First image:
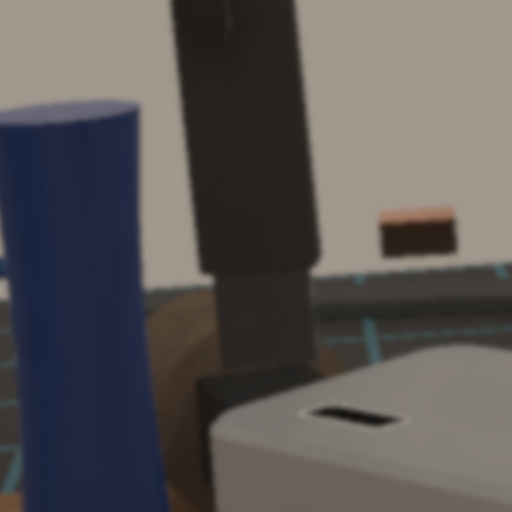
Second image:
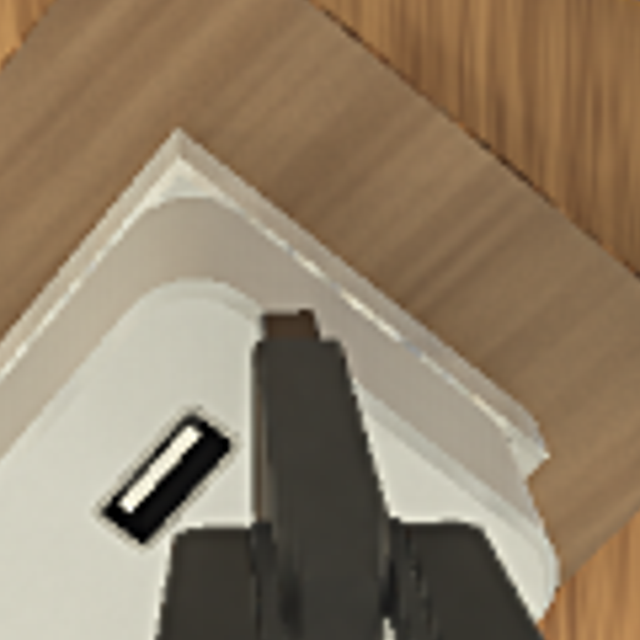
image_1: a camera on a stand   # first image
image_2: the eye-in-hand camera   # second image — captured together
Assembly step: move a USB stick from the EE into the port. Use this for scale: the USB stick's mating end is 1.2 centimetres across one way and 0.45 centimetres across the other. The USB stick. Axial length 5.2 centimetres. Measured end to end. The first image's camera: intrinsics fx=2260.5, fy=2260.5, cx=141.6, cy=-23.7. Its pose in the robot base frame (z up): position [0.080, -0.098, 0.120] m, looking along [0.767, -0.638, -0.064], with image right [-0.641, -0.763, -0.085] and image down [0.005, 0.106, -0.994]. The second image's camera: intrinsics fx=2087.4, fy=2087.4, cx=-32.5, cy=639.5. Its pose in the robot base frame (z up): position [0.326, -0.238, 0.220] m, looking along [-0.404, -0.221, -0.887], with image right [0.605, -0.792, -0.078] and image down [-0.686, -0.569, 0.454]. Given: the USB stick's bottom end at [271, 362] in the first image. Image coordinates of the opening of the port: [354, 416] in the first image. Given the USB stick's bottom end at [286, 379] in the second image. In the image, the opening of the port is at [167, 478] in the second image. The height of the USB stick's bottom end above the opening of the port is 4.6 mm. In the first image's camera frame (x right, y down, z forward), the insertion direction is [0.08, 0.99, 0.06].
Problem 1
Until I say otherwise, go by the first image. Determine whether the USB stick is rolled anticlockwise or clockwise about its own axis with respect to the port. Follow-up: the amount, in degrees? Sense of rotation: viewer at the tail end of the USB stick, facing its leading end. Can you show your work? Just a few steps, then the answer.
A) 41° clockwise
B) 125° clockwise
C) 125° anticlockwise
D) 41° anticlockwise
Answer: Across its leading end, its midline runs from [224, 365] to [319, 358]
Matched to the port, that would run from [239, 357] to [304, 367]
So it's rolled about 41° anticlockwise
Answer: D
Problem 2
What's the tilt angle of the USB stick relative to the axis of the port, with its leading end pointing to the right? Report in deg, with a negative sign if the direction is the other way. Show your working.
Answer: Leading end at [271, 362]
30 mm back along its center line: [246, 124]
If it were straight, that would be at [251, 124]
The difference has a component of 5.9 px to the left
At about 8.06 px/mm, that's 5.9 / 8.06 = 0.7 mm
Its tail end leans asin(0.7 / 30) = 1° that way, so its leading end points to the right
Answer: 1
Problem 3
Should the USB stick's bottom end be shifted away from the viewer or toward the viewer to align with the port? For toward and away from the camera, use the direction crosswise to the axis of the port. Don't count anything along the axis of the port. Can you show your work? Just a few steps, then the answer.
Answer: The first image: leading end at [271, 362], port at [354, 416]
The second image: leading end at [286, 379], port at [167, 478]
Let g be the gap along the axis, d the offset away from the first image's camera, and s the offset to the right in the first image
s ≈ -9.5 mm
In the first image it looks 7.3 mm out along the axis: 0.97 g + 0.26 d = 7.3
In the second image it looks 10.1 mm across the axis (right is positive): 0.99 d + 0.11 s = 10.1
Solving: g = 4.5 mm, d = 11.3 mm
Answer: toward
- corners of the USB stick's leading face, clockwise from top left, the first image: [226, 361], [320, 354], [317, 363], [221, 369]
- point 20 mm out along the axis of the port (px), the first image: [341, 252]
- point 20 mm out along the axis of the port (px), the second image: [168, 575]
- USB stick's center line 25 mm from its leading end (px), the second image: [307, 488]
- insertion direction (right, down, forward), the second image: [0.08, -0.45, 0.89]
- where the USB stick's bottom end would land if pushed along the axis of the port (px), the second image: [283, 361]
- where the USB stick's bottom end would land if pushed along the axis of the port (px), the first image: [274, 398]
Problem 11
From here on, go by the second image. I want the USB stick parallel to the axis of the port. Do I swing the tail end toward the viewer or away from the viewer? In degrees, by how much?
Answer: 1° away
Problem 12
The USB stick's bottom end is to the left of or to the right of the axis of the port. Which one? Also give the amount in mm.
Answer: 10.9 mm right
